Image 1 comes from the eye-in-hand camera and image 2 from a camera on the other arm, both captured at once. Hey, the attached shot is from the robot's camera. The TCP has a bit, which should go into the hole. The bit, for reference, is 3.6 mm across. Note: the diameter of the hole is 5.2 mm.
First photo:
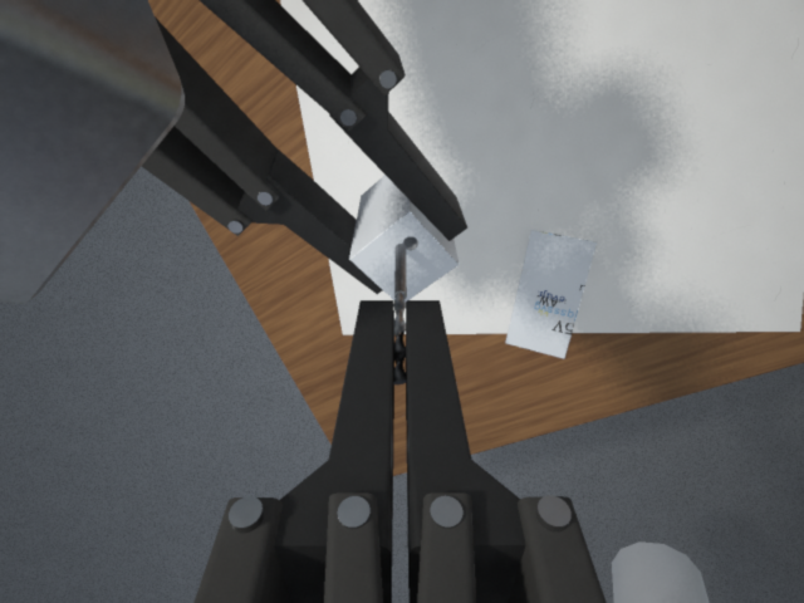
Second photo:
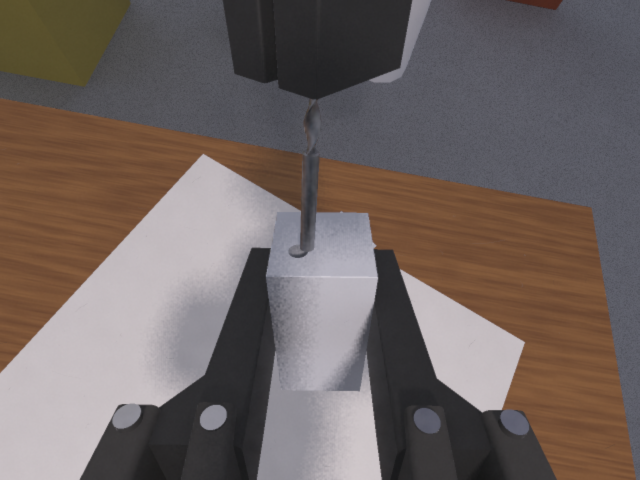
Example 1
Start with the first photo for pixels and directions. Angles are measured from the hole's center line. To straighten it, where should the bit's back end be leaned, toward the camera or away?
It should be leaned toward the camera.
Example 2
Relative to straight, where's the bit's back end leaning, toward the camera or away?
It's leaning away from the camera.
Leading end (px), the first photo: (400, 247)
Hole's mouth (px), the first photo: (410, 243)
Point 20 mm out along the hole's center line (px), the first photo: (411, 275)
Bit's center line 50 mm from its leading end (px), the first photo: (400, 360)
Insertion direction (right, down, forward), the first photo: [0.00, -0.58, 0.82]
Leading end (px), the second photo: (307, 248)
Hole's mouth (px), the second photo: (298, 251)
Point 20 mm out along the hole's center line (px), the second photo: (295, 184)
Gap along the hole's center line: 2.9 mm
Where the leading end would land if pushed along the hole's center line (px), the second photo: (307, 257)
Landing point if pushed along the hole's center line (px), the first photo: (400, 243)
